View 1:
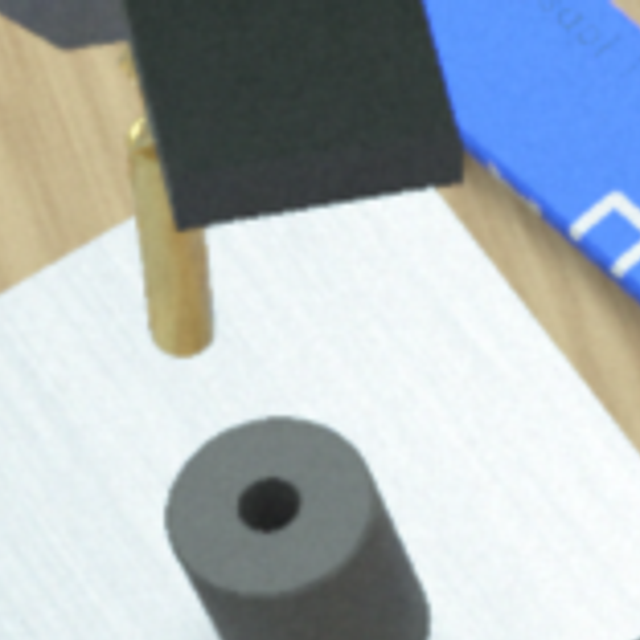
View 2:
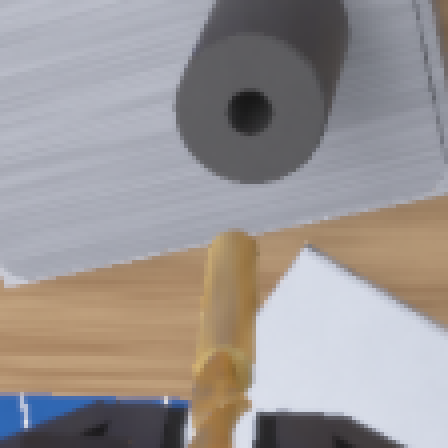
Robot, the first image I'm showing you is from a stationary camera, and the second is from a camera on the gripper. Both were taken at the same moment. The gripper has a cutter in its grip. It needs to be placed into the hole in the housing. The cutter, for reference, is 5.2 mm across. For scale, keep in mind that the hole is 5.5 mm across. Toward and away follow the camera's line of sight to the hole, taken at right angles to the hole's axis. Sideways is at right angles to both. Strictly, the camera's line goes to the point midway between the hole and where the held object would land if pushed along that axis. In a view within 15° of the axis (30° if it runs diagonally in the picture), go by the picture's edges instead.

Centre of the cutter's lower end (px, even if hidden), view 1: (182, 332)
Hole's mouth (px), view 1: (269, 505)
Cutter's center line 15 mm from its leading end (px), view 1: (173, 244)
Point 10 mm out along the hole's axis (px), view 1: (240, 447)
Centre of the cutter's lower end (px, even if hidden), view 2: (233, 253)
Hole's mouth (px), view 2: (249, 112)
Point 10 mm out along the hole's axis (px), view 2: (236, 150)
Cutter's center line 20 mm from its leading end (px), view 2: (227, 325)
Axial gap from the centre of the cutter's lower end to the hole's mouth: 34.1 mm
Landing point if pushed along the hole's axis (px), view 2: (280, 110)
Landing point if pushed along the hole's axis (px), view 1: (285, 538)
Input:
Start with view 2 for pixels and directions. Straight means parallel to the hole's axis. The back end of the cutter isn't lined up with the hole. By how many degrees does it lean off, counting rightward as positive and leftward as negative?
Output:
+4°
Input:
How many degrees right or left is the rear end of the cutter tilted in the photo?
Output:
4° right.
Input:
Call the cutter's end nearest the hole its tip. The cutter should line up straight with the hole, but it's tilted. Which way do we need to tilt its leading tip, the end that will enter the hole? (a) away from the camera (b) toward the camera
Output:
b
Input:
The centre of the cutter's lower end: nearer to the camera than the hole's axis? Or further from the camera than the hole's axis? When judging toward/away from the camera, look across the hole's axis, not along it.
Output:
Nearer
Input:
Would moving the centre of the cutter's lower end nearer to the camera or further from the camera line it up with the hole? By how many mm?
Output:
1.5 mm further
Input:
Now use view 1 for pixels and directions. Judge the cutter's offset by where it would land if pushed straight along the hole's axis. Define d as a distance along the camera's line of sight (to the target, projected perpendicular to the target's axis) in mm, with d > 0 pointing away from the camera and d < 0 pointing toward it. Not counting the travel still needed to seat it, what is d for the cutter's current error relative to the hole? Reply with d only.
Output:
-3.6
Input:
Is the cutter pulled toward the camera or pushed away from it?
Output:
pulled
